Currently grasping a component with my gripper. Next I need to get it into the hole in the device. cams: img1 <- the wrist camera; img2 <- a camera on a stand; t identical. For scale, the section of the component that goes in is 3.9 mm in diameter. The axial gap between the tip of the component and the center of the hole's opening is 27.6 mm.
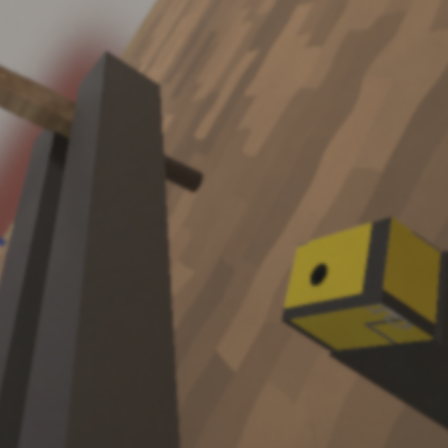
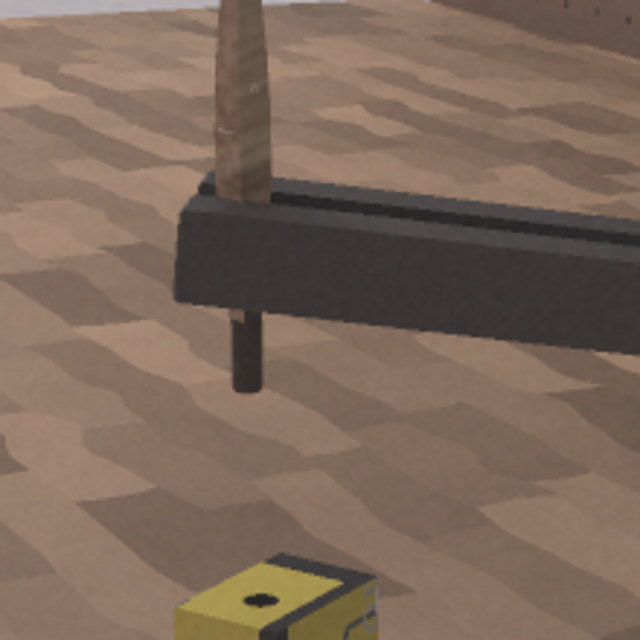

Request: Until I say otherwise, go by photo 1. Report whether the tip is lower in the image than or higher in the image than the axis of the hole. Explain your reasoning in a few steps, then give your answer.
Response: Tip at (198, 183), hole at (318, 274)
Gap along the axis ≈ 27.6 mm
Pushed straight in, it lands at (320, 264)
Its miss has a component of 9.6 px toward the top of the picture
Scale that way ≈ 5.69 px/mm
Offset = 9.6 / 5.69 = 1.7 mm
Answer: Higher

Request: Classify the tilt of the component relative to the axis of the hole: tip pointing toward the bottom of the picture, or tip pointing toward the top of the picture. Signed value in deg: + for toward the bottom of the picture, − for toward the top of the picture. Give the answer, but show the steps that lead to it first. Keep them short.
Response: Tip at (198, 183)
30 mm back along its center line: (37, 104)
If it were straight, that would be at (50, 85)
The difference has a component of 23.6 px toward the bottom of the picture
At about 6.23 px/mm, that's 23.6 / 6.23 = 3.8 mm
Its tail end leans asin(3.8 / 30) = 7° that way, so its tip points toward the top of the picture
Answer: -7

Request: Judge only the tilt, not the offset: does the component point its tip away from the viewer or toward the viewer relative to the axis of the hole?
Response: Toward

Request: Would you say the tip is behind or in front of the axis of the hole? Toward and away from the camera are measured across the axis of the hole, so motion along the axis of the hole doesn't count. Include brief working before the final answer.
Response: Photo 1: tip at (198, 183), hole at (318, 274)
Photo 2: tip at (247, 387), hole at (260, 600)
Let g be the gap along the axis, d the offset away from photo 1's camera, and s the offset downward in photo 1
s ≈ -1.7 mm
In photo 1 it looks 23.5 mm out along the axis: 0.83 g + 0.56 d = 23.5
In photo 2 it looks -1.7 mm across the axis (right is positive): -0.93 d + 0.38 s = -1.7
Solving: g = 27.5 mm, d = 1.1 mm
Answer: Behind
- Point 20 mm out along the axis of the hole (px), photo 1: (230, 216)
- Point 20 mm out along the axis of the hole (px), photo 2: (261, 449)
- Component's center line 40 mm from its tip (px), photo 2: (241, 78)
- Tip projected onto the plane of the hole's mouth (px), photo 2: (247, 597)

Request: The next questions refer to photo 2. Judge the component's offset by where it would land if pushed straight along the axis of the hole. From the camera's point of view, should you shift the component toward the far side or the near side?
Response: The near side
